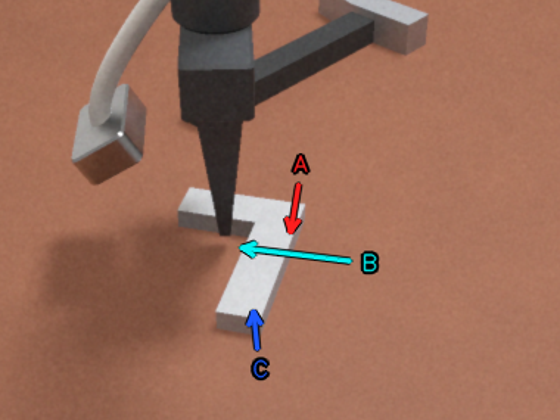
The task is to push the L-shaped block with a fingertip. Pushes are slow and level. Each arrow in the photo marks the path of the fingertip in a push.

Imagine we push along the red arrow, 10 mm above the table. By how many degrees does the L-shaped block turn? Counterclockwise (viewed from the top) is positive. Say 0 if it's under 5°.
-16
